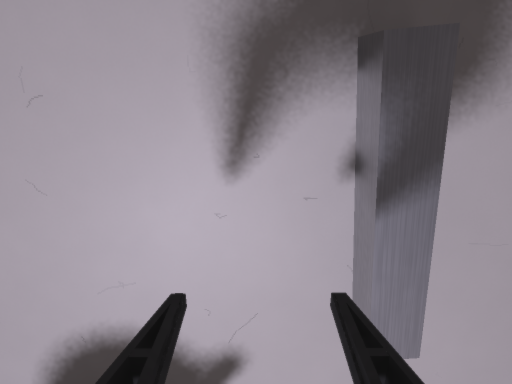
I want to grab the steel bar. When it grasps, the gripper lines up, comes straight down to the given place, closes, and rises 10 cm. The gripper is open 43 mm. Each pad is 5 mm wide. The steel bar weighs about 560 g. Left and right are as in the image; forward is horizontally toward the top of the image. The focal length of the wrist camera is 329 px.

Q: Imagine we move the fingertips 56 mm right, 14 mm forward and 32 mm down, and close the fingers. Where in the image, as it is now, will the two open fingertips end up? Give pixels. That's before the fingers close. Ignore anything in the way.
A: (350, 213) and (465, 212)

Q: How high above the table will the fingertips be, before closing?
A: 19 mm

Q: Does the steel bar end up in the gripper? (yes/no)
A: yes

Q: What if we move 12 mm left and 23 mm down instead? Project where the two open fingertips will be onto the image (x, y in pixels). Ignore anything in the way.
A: (165, 256) and (284, 256)
